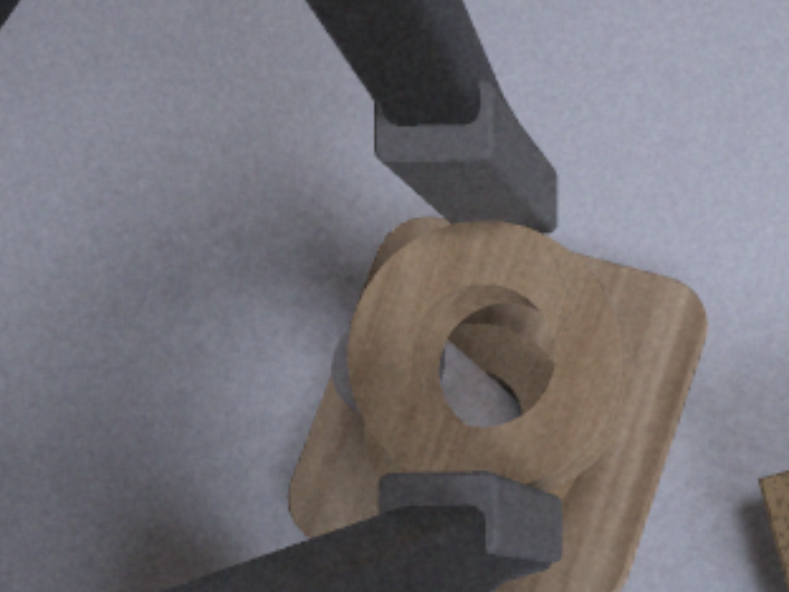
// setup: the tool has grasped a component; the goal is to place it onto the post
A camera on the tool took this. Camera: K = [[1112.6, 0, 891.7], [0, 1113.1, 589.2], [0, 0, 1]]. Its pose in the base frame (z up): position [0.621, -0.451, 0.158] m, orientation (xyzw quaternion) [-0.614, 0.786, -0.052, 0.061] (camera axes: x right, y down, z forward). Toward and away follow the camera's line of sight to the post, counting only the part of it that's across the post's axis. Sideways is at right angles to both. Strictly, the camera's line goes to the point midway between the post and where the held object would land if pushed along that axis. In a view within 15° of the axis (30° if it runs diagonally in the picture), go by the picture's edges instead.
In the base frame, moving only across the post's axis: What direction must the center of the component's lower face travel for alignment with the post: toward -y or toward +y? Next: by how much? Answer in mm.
17 mm +y

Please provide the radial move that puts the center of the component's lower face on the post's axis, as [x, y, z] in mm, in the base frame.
[7.4, 17.4, 0.0]

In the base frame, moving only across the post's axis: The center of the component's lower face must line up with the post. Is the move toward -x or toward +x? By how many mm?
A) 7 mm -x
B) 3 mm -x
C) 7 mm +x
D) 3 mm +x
C

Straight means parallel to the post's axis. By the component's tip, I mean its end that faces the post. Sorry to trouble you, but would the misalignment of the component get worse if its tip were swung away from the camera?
Yes

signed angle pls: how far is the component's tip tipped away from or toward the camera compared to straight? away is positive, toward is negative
+6°

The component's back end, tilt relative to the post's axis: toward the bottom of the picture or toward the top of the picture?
down

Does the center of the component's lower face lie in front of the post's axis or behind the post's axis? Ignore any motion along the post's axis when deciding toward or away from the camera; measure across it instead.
in front

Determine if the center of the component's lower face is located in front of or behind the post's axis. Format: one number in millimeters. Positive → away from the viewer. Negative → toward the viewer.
-16

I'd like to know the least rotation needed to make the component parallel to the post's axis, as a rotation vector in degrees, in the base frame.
[0, 8, 0]

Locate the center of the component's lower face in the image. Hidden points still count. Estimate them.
(506,370)

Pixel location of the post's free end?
(388,363)

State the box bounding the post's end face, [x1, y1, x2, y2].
[331, 309, 445, 418]

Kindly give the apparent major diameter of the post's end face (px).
117

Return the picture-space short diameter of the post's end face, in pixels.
106

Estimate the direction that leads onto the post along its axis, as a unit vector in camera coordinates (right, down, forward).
[0.03, 0.16, 0.99]

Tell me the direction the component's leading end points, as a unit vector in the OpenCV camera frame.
[0.00, 0.02, 1.00]

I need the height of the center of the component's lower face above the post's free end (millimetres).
5

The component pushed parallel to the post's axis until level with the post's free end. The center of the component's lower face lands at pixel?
(520,382)

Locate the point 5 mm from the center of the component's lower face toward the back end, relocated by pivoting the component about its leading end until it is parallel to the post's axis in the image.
(492,356)

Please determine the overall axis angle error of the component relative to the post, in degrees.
8
